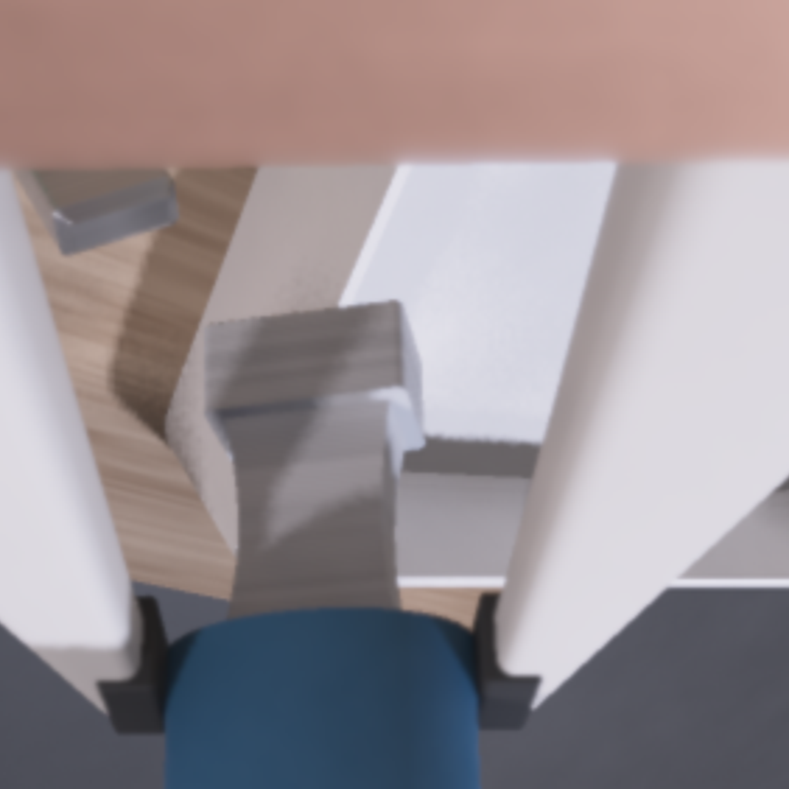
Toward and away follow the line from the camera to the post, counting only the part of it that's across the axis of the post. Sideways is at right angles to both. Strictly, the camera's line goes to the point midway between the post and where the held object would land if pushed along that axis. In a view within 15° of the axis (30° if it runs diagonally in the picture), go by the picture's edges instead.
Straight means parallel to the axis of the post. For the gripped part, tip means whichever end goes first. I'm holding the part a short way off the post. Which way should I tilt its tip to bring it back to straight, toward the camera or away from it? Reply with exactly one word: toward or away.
away
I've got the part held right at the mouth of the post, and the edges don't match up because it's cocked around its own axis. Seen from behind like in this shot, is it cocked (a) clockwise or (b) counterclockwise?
b
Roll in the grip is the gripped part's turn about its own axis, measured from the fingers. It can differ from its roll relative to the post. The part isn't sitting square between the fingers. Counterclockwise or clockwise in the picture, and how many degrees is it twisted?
Counterclockwise, 12.3°
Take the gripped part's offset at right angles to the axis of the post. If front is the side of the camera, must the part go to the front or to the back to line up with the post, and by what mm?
To the front, 16.6 mm.
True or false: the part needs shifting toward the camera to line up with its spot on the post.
True
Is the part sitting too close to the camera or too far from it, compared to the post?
Too far
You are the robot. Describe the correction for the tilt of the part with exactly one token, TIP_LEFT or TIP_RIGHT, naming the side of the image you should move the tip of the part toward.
TIP_LEFT
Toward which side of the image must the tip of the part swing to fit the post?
Left
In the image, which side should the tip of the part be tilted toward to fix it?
Left
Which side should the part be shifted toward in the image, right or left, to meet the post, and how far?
Left, 10.6 mm
